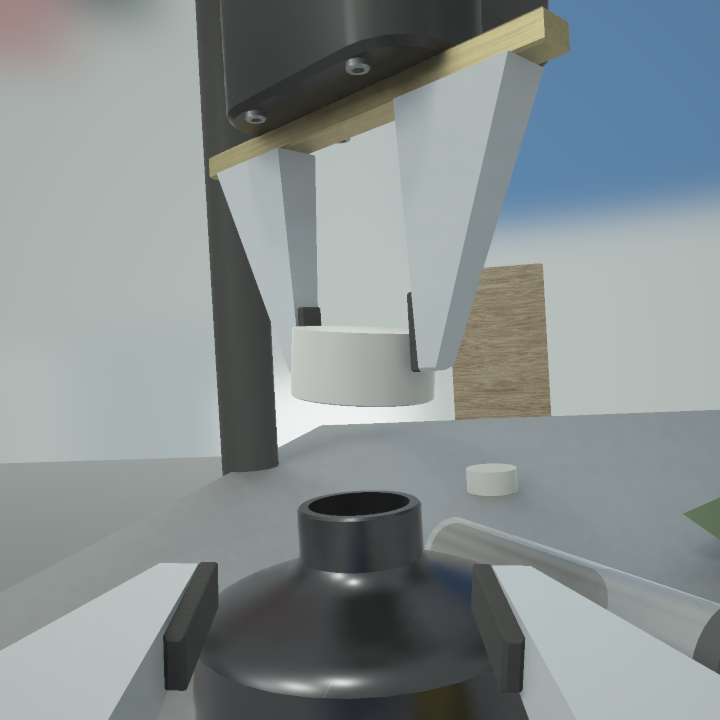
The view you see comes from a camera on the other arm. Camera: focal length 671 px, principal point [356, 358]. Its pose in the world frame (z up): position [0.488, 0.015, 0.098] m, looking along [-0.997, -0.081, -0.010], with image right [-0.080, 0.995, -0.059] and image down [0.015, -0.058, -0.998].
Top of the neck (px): [358, 503]
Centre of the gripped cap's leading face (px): [362, 395]
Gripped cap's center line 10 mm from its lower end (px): [363, 352]
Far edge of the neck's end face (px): [358, 490]
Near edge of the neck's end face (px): [359, 517]
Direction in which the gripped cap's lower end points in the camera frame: [-0.03, 1.00, 0.09]
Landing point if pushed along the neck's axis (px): [368, 501]
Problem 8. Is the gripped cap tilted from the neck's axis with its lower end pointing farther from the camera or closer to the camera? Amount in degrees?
4 deg farther
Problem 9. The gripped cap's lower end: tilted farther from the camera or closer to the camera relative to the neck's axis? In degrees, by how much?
4 deg farther
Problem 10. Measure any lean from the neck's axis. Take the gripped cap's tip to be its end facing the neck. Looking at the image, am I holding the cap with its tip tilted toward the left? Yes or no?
Yes
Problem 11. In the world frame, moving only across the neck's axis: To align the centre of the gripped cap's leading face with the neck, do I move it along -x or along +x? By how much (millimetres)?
1 mm +x
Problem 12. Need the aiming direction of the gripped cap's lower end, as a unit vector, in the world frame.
[-0.07, -0.09, -0.99]
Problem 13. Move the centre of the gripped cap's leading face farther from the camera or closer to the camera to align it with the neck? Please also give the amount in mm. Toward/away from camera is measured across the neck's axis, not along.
1 mm closer
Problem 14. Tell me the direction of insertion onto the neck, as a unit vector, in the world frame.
[0.00, 0.00, -1.00]
